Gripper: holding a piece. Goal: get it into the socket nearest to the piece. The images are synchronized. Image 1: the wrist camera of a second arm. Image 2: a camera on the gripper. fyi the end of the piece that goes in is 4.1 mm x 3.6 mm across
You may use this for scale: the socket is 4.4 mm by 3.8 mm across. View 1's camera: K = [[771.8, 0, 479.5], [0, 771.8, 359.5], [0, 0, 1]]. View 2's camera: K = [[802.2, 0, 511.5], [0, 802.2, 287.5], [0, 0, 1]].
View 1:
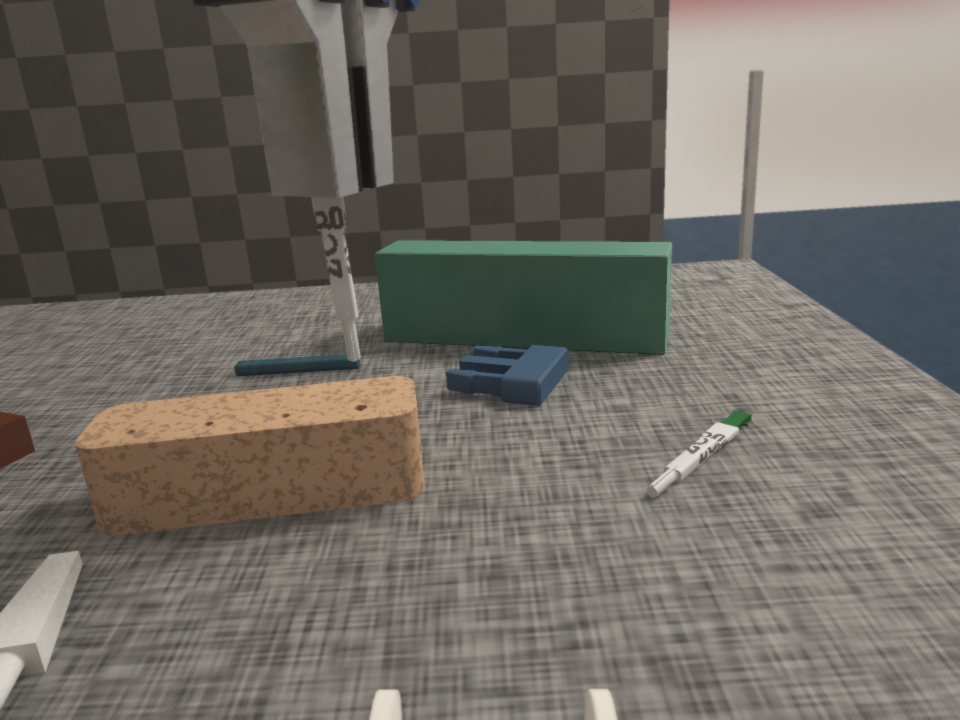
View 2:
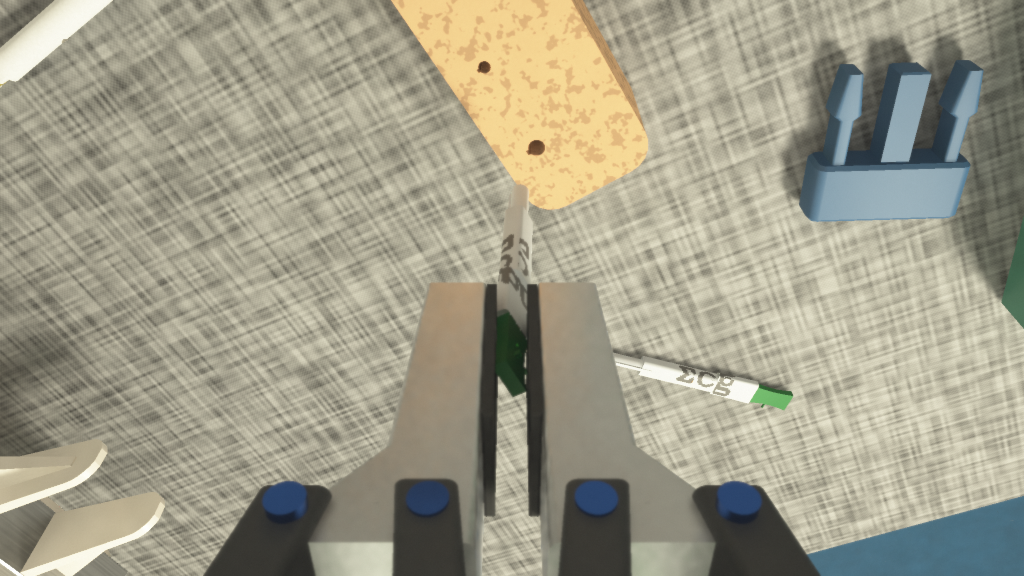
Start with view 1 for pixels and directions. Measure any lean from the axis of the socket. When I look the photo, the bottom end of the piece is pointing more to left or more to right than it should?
right

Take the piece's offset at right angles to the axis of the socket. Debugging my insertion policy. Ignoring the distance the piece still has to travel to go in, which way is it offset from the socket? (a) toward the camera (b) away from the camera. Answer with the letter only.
a
